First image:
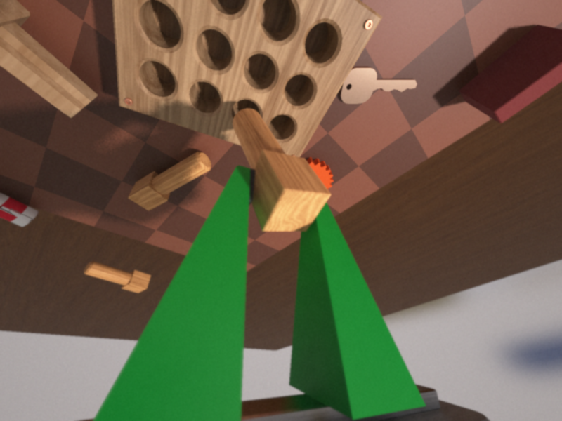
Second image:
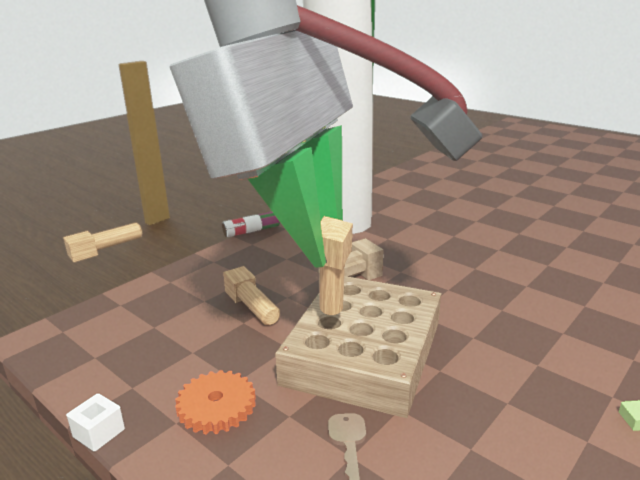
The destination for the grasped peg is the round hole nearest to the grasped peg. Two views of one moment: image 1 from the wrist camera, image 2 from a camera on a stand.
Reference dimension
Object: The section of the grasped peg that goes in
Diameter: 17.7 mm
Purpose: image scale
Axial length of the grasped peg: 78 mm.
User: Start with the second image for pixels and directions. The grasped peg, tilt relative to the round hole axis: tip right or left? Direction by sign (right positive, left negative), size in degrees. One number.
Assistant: -1
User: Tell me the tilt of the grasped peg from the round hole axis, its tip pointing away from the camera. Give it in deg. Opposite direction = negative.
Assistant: 14
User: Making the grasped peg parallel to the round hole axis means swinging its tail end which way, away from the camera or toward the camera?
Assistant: Away
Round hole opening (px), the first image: (246, 115)
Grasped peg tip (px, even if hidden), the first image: (246, 122)
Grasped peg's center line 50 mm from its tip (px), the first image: (273, 170)
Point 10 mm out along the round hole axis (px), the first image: (245, 122)
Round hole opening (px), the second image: (329, 321)
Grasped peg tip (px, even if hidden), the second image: (331, 308)
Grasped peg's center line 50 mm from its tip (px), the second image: (332, 259)
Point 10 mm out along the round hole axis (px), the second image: (329, 310)
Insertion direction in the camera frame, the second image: [0.01, 0.90, 0.44]
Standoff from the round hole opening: 12.3 mm
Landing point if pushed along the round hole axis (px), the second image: (331, 321)
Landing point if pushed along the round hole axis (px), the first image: (246, 112)
